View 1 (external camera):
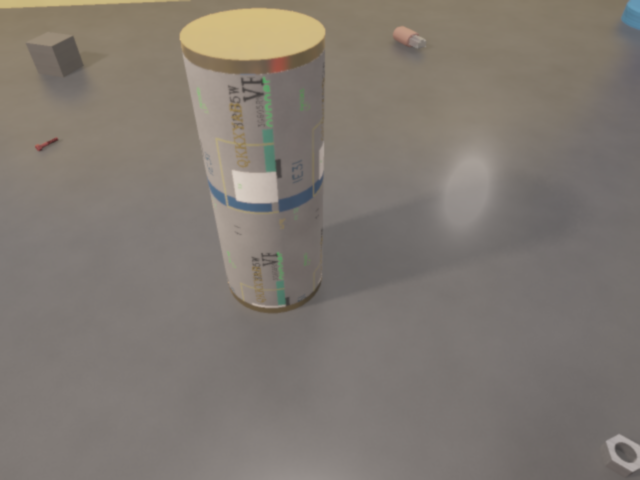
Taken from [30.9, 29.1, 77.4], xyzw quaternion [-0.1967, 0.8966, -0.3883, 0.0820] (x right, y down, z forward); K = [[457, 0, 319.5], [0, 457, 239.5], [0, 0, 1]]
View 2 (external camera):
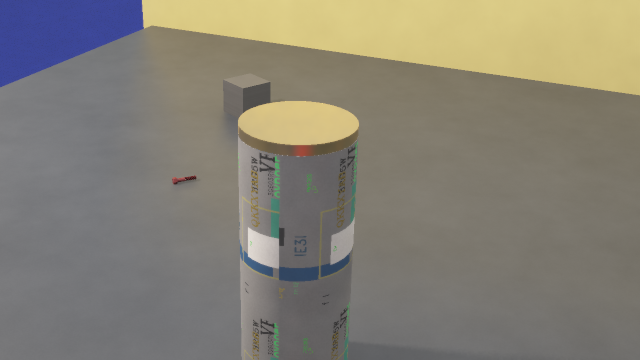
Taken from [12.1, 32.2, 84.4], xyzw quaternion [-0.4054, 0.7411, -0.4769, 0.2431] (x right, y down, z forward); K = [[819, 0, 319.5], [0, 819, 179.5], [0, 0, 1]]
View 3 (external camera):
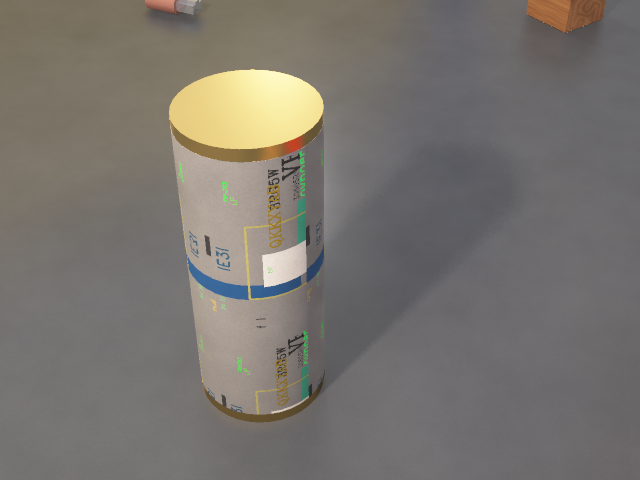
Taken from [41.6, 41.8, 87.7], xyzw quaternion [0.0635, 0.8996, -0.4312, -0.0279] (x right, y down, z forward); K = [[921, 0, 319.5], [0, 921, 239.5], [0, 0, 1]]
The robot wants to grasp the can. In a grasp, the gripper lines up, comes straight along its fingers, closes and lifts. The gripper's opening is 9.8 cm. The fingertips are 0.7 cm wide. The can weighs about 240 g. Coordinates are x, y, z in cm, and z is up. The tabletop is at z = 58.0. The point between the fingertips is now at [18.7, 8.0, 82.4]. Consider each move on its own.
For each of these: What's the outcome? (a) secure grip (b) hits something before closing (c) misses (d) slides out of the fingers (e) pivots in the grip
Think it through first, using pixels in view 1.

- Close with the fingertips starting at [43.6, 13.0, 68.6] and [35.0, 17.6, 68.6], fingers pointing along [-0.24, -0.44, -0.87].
Open fingertips: [210, 76] and [350, 180]
Their height above the table: 10.6 cm
Way in: clear.
The fingers overlap it by 3.4 cm from their tips.
Width at the pads: 5.2 cm
Once gripped, the pads press on it about 15° from head-on.
Weight: about 240 g
Center of mass: [266, 179]
The pads can hold that.
Answer: a

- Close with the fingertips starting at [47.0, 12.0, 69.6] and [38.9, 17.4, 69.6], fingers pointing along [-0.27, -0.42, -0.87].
Open fingertips: [157, 35] and [248, 124]
Their height above the table: 11.6 cm
Way in: clear.
The fingers overlap it by 1.9 cm from their tips.
They meet a corner or a slope.
That's too steep for friction to hold.
Answer: d

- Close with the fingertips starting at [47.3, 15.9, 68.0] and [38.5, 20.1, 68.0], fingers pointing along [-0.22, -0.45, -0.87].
Open fingertips: [103, 100] and [217, 210]
Their height above the table: 10.0 cm
Way in: clear.
Between the pads: nothing. They close 1.9 cm to the side of it.
Answer: c
